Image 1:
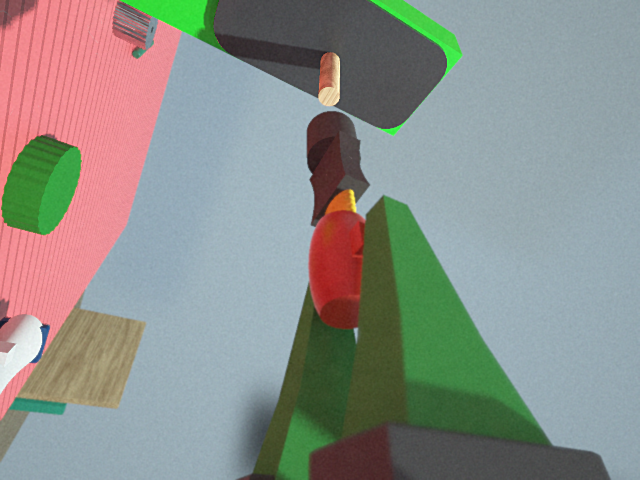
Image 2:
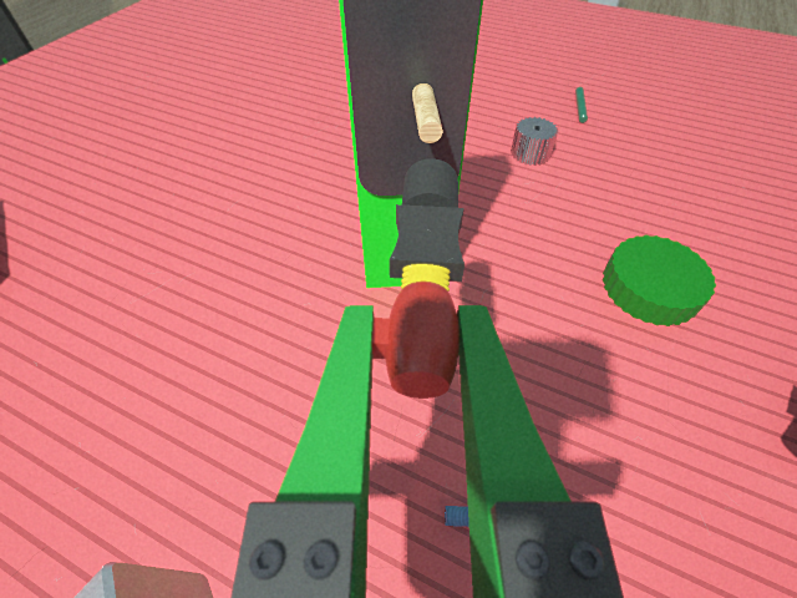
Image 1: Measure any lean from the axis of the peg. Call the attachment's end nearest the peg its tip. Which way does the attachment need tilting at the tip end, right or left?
Right
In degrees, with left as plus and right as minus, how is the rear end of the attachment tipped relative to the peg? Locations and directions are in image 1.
-4°
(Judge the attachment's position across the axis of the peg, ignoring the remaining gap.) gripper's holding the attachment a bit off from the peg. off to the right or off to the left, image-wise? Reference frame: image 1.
to the right
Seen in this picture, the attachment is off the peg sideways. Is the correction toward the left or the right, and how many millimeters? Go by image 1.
Toward the left, 1.1 mm
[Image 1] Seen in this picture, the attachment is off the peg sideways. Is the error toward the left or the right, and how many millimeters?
Toward the right, 1.1 mm
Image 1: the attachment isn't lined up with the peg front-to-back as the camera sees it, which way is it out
forward, toward the camera
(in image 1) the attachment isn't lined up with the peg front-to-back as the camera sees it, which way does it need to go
back, away from the camera
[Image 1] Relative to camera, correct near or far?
Far
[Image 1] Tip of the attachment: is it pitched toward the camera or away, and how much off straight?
Away, 8°
